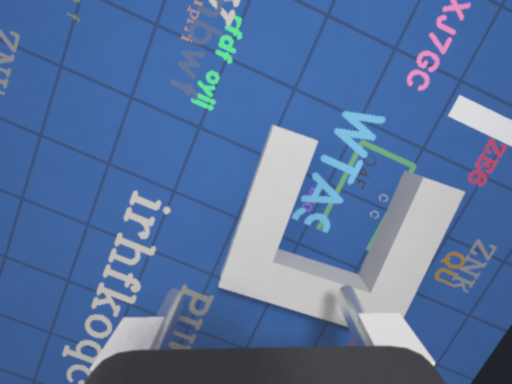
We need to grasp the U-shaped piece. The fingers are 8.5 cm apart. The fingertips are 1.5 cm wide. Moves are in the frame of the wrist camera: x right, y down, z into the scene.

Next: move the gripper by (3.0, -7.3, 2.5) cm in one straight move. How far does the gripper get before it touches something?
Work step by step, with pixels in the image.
Path of the gripper's tip: (260, 298) to (308, 168)
Height above the table: 5.7 cm to 1.6 cm
Nothing is in the way.
Answer: All the way

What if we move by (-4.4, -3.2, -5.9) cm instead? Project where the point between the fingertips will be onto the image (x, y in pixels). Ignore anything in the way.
(143, 262)

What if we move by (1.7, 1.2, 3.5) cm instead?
(285, 300)

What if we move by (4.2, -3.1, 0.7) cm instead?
(335, 239)

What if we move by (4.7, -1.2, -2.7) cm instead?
(361, 291)
